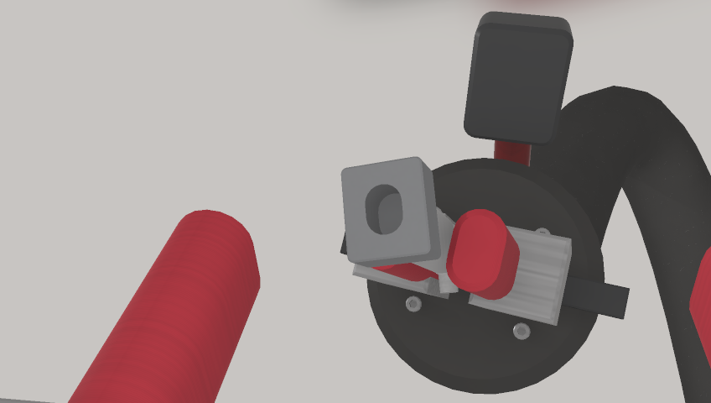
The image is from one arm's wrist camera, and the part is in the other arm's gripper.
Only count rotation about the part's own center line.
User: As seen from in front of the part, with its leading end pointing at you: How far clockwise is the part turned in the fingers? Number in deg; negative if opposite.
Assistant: -19
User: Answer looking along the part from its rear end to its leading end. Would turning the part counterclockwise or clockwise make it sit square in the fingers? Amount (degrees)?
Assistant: 19° counterclockwise
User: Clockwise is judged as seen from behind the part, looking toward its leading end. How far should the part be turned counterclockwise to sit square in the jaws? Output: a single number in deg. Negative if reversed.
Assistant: 19
